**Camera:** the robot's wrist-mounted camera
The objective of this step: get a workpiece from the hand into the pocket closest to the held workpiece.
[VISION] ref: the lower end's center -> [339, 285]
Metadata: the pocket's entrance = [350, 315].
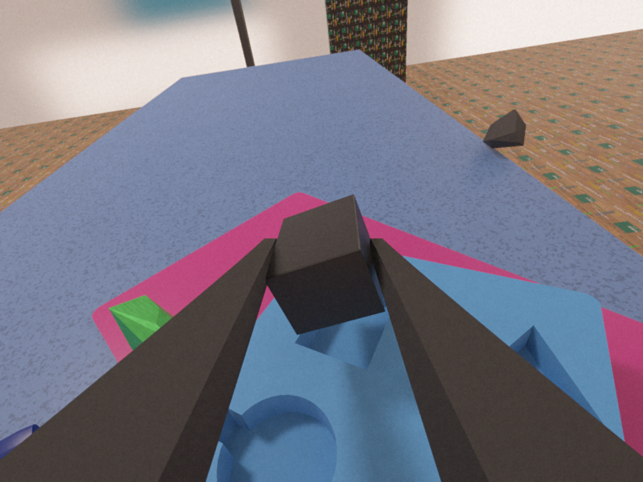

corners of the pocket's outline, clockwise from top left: [337, 275], [400, 291], [367, 370], [294, 343]
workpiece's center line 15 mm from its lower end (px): [326, 257]
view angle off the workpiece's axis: 54.8°
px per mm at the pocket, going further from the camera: 1.6
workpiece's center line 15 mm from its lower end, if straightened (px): [336, 259]
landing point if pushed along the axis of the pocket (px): [344, 324]
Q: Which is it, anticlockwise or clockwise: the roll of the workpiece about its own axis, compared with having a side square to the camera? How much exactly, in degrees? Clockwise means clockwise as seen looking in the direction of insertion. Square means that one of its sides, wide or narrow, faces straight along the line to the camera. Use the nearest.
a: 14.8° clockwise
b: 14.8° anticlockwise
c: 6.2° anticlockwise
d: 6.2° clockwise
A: a
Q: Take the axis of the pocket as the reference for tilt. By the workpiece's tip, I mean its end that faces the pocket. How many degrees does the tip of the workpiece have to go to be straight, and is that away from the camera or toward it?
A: 8.2°, away from the camera
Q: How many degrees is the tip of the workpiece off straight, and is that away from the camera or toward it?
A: 8.2°, toward the camera
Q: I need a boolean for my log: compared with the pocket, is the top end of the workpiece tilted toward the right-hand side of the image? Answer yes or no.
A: no
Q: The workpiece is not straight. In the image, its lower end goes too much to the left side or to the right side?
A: right
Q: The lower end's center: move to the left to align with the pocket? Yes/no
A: no
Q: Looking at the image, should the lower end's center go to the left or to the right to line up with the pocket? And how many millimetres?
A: 3.0 mm right
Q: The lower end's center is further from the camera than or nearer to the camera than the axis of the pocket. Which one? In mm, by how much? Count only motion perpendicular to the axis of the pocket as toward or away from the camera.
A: 4.8 mm nearer
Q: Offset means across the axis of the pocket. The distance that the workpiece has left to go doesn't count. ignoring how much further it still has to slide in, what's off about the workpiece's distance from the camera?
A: it's too close
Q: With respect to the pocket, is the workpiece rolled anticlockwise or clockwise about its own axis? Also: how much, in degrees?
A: 26.5° anticlockwise
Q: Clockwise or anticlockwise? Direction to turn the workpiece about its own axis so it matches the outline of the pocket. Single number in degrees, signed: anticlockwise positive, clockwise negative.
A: -26.5
